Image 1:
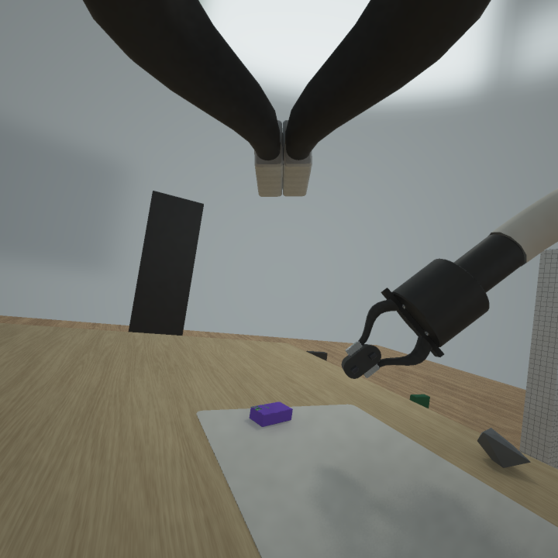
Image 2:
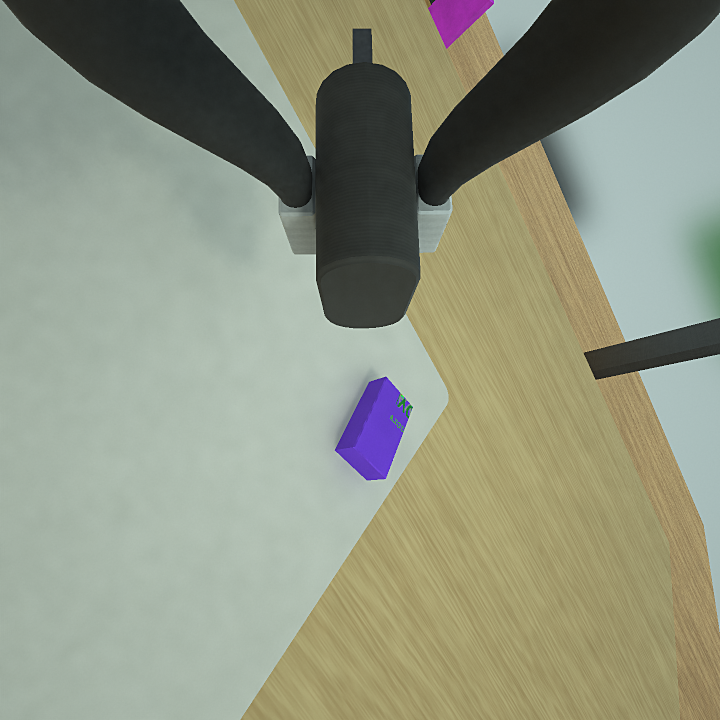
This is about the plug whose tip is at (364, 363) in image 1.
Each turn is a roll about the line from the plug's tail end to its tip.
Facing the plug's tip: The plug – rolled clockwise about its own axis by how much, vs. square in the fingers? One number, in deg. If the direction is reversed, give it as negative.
-0.5

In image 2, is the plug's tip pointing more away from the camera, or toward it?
Away
